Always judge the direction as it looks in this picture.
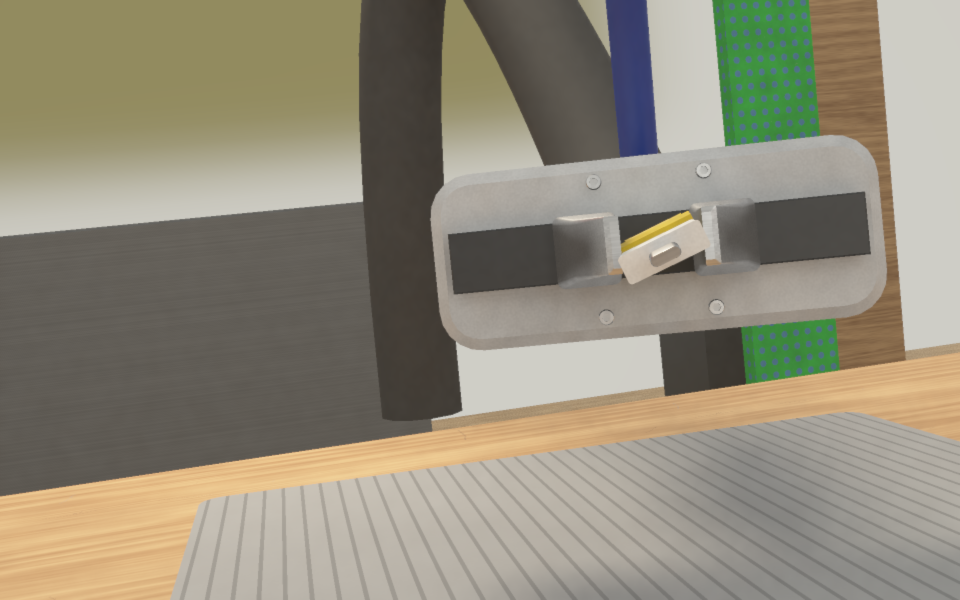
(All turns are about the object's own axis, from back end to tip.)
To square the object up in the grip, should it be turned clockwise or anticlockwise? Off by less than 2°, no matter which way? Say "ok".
clockwise

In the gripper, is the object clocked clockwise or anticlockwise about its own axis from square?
anticlockwise
